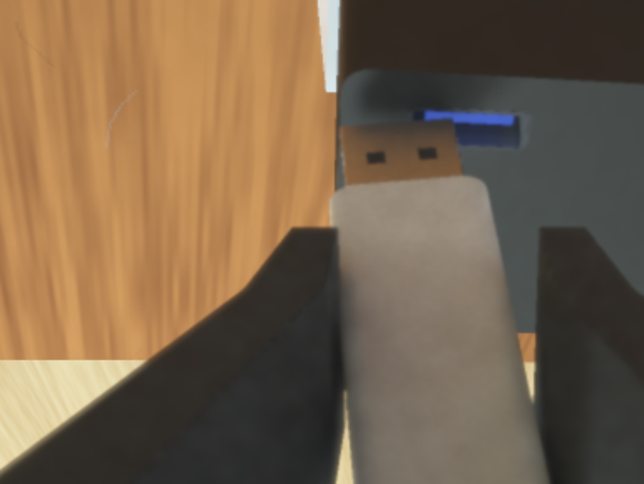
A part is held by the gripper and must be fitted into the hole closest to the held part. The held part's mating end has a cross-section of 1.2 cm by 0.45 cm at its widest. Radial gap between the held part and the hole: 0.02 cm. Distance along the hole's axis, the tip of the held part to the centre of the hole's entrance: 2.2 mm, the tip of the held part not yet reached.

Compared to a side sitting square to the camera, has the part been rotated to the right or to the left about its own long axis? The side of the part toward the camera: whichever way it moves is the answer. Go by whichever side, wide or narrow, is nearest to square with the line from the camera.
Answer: right

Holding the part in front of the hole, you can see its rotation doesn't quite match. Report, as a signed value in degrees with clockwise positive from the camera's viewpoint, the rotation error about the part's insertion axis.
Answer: -6 degrees

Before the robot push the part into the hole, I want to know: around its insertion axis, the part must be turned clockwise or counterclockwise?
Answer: Clockwise

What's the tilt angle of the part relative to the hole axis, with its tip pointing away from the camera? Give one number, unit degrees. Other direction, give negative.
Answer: 7

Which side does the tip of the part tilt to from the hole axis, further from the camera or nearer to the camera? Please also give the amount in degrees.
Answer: 7° further

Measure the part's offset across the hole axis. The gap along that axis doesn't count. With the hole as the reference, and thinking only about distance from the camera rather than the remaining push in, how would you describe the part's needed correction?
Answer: Further from the camera

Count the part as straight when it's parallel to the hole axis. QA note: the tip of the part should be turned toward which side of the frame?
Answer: Right

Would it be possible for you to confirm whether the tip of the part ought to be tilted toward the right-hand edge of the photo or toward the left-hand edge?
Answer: It ought to be tilted toward the right-hand edge.
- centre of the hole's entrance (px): (468, 129)
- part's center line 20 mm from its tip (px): (417, 271)
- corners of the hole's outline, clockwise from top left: (413, 110), (528, 116), (521, 147), (410, 142)
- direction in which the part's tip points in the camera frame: [-0.12, -0.76, 0.63]
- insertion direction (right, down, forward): [-0.04, -0.84, 0.54]
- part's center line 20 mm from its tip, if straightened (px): (400, 288)
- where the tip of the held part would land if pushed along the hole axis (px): (397, 122)
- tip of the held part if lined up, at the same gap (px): (469, 144)
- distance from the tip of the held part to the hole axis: 7.9 mm
